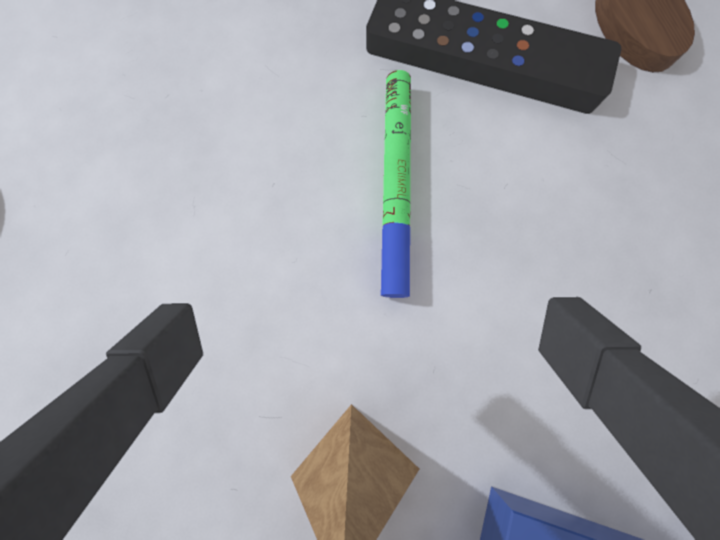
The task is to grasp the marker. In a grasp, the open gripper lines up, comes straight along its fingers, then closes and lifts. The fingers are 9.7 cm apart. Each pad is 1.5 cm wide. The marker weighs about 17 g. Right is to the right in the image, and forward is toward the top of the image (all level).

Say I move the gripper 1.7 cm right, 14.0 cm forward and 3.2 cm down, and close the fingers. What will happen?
The fingers miss it, and close on air.
